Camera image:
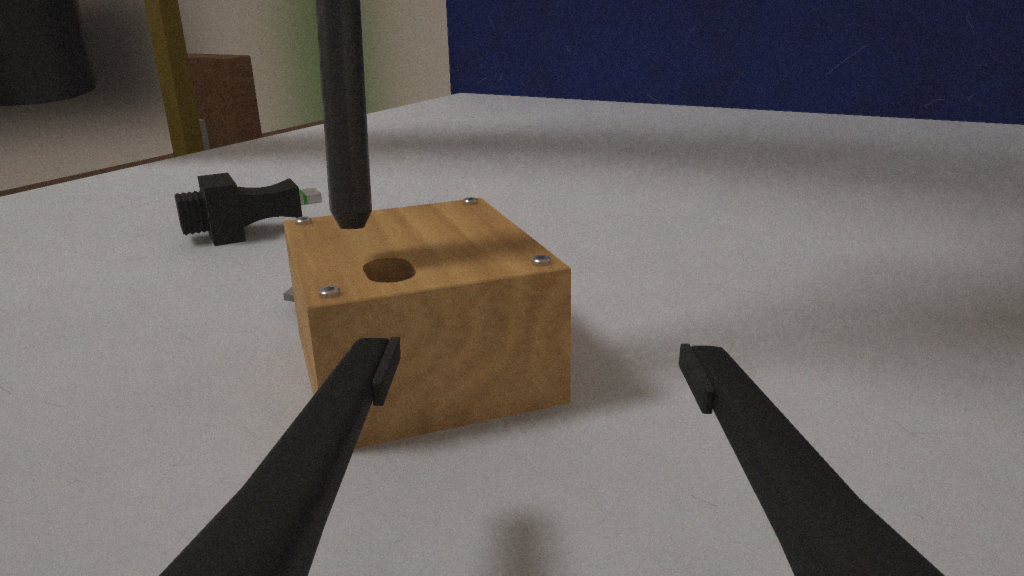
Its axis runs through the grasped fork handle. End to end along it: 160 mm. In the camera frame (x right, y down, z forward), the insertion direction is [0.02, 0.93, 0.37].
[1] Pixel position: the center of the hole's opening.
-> (389, 269)

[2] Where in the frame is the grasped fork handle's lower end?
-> (351, 226)

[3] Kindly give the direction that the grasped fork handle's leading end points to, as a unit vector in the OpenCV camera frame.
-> [0.02, 0.98, 0.21]

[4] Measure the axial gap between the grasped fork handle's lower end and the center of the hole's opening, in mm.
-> 9.6 mm

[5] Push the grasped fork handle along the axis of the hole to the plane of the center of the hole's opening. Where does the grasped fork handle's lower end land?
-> (355, 264)

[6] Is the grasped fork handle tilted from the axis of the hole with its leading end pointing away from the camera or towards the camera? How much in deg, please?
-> Towards, 9.6°

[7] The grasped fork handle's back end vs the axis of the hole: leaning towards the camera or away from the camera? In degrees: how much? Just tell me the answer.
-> Away, 9.6°

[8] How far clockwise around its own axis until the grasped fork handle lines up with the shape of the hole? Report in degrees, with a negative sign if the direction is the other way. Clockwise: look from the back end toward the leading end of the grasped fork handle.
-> -3.4

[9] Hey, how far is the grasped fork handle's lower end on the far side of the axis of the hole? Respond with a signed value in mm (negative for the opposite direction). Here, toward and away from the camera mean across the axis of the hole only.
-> 6.3

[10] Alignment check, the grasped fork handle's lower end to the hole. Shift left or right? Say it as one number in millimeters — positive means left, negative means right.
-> -7.8

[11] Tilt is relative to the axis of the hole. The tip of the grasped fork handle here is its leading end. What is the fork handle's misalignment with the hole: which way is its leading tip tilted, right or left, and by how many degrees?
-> Left, 2.3 degrees
